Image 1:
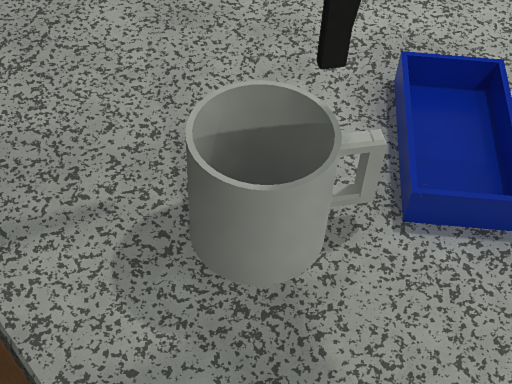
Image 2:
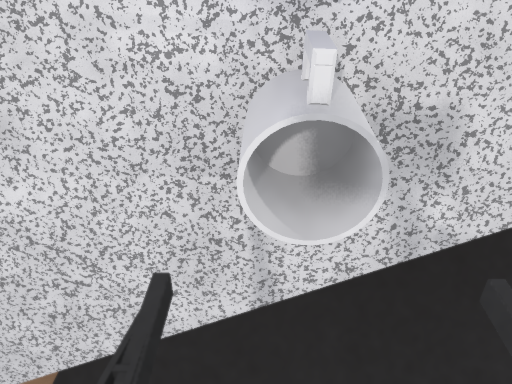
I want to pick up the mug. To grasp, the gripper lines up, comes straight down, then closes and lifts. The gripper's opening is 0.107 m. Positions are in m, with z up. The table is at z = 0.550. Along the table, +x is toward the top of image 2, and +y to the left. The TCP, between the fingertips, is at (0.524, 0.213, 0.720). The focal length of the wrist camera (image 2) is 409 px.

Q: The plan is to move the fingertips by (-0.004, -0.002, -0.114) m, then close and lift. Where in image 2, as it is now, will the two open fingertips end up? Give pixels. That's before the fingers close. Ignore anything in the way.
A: (216, 152) and (399, 154)

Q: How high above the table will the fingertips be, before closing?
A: 0.056 m

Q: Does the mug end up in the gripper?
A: Yes
